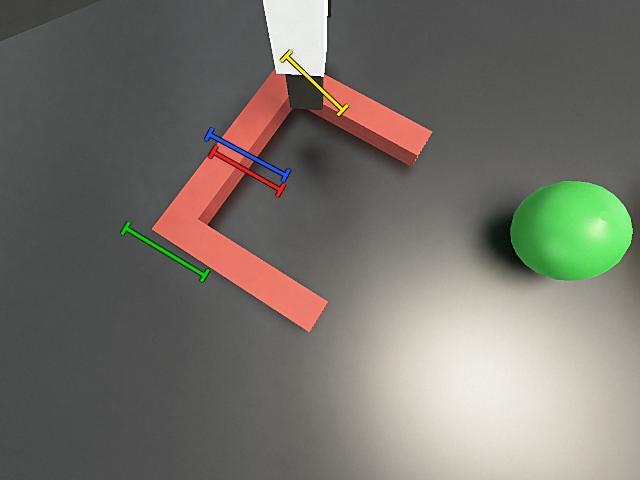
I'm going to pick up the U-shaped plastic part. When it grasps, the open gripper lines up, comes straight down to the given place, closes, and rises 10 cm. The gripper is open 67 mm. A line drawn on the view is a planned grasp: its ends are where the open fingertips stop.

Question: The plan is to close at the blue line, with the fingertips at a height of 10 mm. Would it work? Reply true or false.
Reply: true
